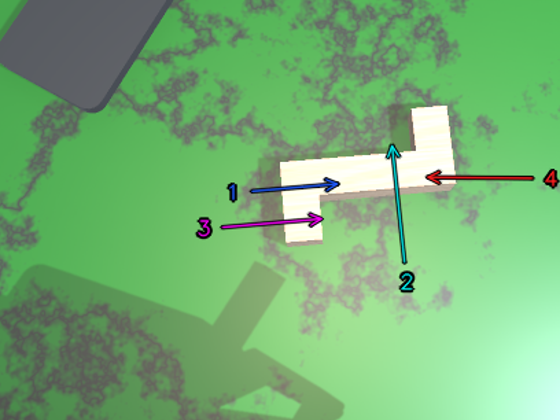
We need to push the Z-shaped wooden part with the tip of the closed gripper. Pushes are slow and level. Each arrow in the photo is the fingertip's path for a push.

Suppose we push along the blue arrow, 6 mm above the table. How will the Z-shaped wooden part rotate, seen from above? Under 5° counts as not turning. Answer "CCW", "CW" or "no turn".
no turn
